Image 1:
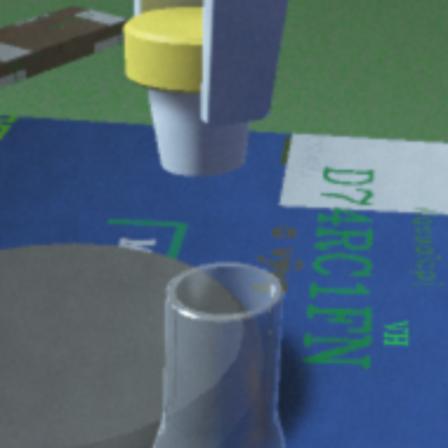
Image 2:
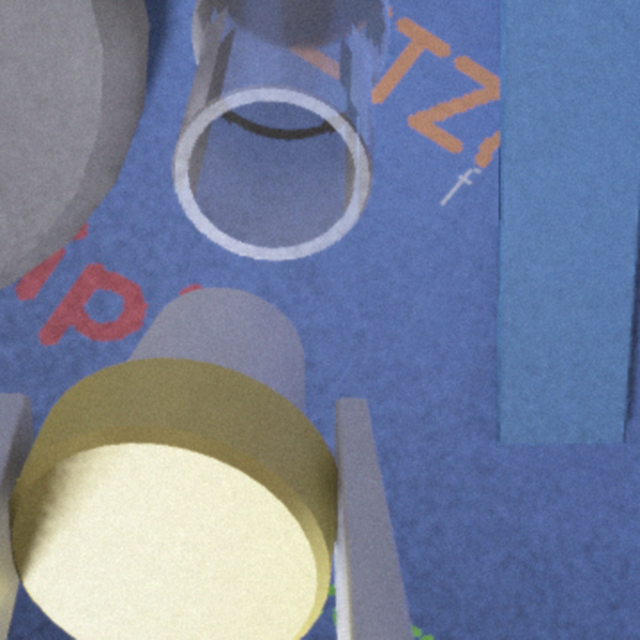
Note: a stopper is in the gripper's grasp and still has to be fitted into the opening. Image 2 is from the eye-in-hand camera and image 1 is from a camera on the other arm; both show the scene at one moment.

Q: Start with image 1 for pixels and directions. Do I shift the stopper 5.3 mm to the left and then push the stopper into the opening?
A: Not yet. That move goes the wrong way. Tilt the stopper's back end 3° to the right and 4° nearer to the camera, pivoting on its leading end. Shift the stopper 5.3 mm to the right. Then slide it straight in.
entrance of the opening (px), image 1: (225, 289)
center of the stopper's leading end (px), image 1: (203, 161)
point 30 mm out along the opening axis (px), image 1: (230, 163)
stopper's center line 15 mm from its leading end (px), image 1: (202, 92)
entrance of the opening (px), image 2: (271, 176)
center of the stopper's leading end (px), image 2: (226, 353)
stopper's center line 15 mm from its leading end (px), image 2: (197, 448)
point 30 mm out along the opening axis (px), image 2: (253, 318)
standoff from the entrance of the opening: 30.1 mm
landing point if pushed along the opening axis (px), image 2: (248, 207)
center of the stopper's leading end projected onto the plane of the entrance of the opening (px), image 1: (200, 288)
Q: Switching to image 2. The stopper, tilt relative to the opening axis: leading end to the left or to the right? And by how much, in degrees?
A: 5° right
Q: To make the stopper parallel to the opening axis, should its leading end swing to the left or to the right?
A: left
